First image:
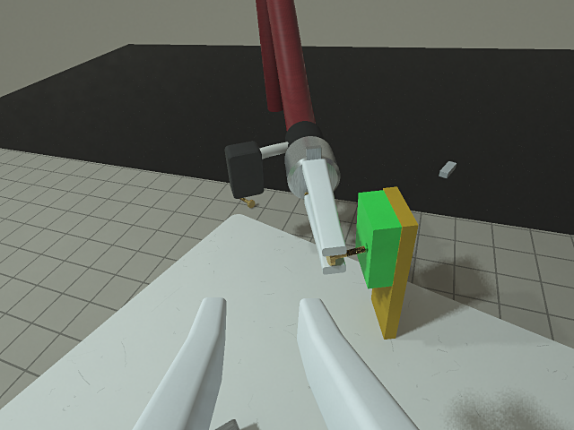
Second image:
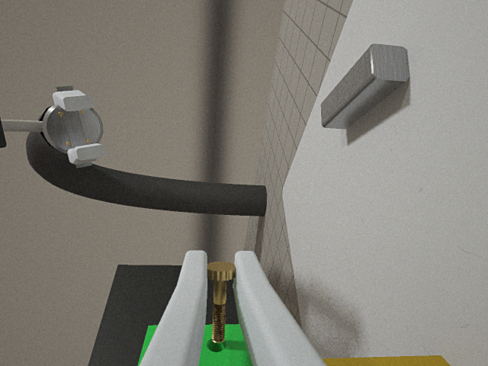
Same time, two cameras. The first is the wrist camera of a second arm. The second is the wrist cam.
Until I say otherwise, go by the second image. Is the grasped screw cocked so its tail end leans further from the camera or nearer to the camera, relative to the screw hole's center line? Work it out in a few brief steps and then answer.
If it were straight, the grasped screw would be seen about 50° from end-on
It's seen about 60° from end-on
Its tail end leans 60 - 50 = 10° further from the camera, so its leading end points nearer to the camera
So: further
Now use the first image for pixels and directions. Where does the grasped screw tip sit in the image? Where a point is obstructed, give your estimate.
(364, 249)
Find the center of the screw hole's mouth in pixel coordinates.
(366, 247)
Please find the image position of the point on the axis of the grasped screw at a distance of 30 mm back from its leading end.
(333, 256)
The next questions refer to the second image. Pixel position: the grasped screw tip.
(218, 339)
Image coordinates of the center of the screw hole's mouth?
(216, 344)
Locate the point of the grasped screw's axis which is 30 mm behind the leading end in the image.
(220, 276)
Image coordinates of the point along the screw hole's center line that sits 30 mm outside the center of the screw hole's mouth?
(219, 287)
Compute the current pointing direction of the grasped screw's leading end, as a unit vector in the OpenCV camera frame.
[-0.04, 1.00, 0.04]
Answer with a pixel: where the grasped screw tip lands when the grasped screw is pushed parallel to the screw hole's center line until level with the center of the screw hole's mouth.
(218, 343)
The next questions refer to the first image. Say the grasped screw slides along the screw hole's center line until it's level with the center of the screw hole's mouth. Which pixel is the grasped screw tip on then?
(366, 248)
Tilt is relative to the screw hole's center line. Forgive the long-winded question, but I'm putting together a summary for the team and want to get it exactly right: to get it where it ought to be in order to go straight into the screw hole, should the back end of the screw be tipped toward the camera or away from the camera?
Away
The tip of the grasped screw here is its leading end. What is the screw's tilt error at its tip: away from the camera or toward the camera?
The tip is off by 8° away from the camera.
